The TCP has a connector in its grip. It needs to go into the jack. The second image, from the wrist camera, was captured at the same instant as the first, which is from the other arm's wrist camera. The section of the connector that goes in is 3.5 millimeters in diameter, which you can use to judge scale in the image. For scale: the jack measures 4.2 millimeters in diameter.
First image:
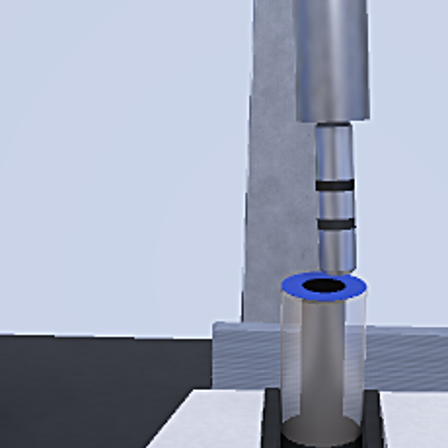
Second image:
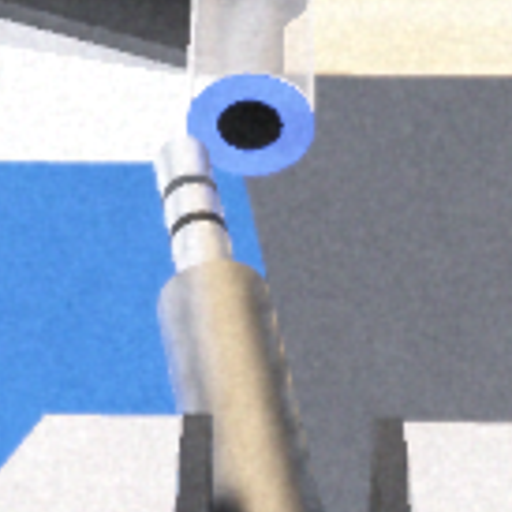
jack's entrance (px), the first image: [324, 285]
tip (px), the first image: [338, 273]
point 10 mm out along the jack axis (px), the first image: [326, 184]
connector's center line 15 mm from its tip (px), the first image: [332, 109]
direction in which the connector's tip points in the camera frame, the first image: [0.03, 0.99, 0.16]
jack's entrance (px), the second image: [249, 124]
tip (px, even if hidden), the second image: [180, 152]
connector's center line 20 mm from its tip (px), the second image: [229, 373]
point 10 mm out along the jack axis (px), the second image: [247, 228]
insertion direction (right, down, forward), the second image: [0.00, -0.65, 0.76]
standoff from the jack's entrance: 3 mm
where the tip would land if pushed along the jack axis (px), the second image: [182, 125]
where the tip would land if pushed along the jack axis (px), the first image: [337, 301]
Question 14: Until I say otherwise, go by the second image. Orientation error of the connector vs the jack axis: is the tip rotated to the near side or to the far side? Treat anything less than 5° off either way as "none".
none
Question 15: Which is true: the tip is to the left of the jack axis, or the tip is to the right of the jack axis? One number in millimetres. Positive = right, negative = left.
-4
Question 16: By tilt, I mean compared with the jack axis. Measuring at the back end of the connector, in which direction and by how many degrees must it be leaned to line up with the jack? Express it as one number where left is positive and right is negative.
+10°
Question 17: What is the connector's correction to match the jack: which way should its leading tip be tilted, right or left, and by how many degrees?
Right, 10 degrees
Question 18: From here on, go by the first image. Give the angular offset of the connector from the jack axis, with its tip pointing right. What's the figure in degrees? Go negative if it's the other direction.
3
